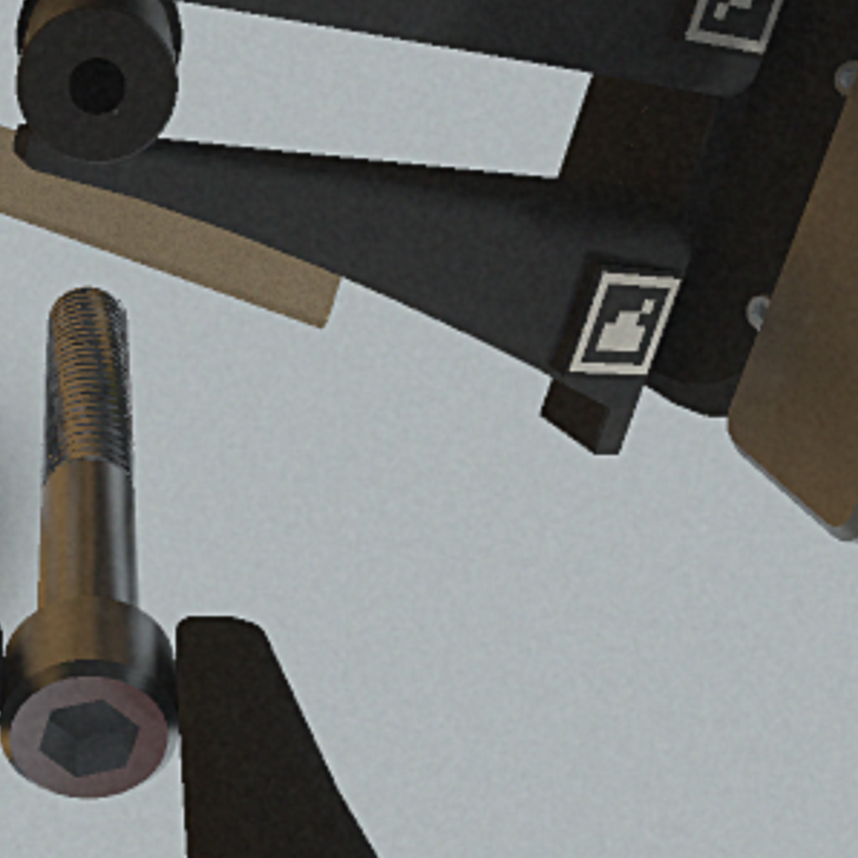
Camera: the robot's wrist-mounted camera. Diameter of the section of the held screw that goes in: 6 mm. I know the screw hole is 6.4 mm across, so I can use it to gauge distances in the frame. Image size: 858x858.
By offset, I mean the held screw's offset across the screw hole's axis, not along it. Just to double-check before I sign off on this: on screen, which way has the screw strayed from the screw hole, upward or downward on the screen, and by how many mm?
Downward, 3.1 mm
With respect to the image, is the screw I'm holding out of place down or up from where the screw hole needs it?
down
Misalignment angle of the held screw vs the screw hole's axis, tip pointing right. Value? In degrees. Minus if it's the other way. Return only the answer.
-1
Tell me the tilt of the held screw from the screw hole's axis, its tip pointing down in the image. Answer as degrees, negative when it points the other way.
-9
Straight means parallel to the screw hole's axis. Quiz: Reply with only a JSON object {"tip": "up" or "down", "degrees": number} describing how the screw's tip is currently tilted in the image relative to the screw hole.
{"tip": "up", "degrees": 9}
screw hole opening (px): (96, 86)
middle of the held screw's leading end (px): (87, 320)
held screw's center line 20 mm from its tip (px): (88, 472)
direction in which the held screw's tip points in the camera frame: [-0.02, -0.43, 0.90]
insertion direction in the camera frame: [0.00, -0.29, 0.96]
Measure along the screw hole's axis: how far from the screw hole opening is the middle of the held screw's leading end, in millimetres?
Can't tell exactly from nearly end-on: probably 57 to 77 mm. A side view would settle it.
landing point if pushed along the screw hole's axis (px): (96, 113)
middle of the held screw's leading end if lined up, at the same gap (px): (88, 280)
